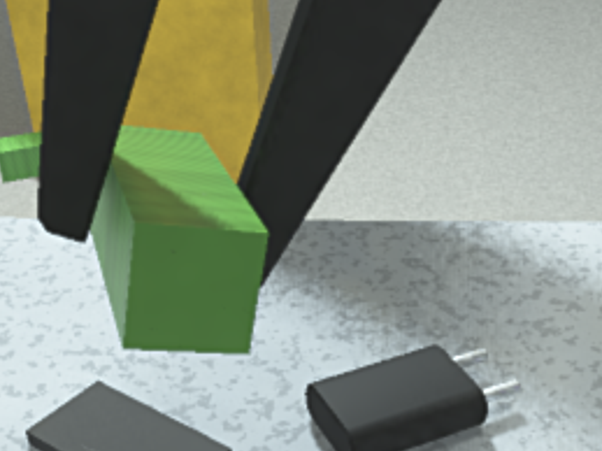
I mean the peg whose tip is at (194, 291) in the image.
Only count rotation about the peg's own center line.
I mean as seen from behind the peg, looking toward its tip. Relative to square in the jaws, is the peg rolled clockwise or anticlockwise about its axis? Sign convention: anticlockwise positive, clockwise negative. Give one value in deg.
-12

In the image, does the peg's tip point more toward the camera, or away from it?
Toward

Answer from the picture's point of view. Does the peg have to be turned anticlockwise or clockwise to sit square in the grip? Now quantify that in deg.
Clockwise, 12°

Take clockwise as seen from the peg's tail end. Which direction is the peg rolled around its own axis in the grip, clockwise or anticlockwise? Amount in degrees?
Clockwise, 12°
